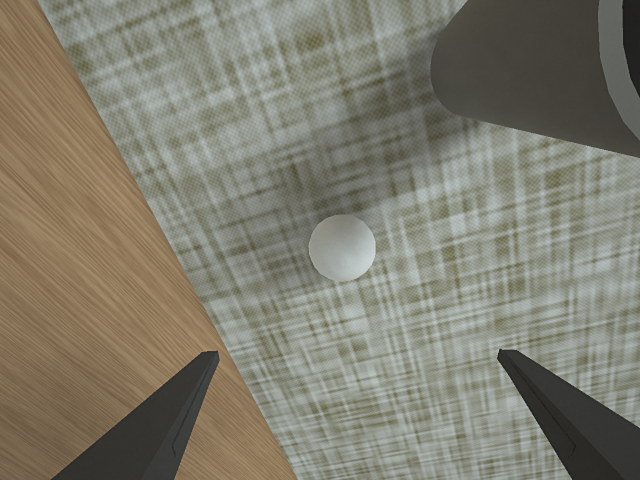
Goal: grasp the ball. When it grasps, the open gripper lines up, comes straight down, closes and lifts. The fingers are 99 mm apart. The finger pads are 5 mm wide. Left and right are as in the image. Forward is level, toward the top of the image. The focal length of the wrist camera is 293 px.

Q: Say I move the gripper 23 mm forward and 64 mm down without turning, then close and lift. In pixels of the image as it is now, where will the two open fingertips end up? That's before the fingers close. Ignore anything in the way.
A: [254, 232] and [441, 229]

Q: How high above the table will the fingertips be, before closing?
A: 21 mm

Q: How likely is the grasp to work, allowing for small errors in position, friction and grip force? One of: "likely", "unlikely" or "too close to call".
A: too close to call

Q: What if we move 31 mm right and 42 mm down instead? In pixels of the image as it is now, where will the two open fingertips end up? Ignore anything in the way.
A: [309, 292] and [514, 289]

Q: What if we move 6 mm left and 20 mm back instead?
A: [209, 395] and [469, 394]

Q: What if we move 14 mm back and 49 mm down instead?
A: [253, 307] and [441, 305]

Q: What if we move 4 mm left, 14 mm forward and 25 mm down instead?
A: [226, 285] and [463, 282]
